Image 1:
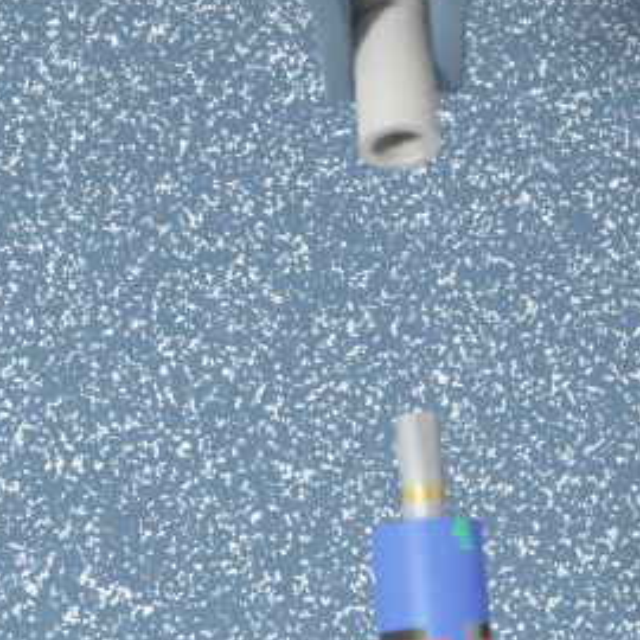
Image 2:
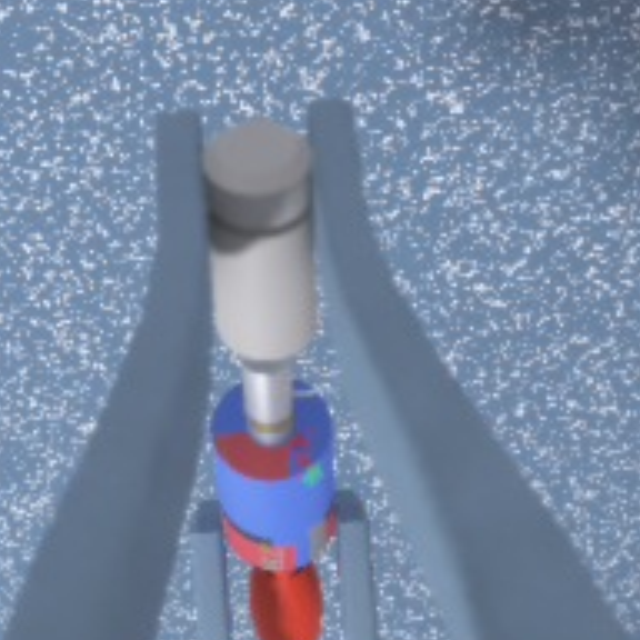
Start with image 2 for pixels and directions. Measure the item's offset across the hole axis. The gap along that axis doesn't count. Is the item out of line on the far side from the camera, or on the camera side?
On the far side from the camera, 21.3 mm.
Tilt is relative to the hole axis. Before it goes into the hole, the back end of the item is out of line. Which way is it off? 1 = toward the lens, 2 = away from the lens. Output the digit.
2
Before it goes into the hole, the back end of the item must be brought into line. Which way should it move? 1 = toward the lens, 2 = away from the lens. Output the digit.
1
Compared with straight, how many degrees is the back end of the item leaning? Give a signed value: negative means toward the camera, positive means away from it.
+7°
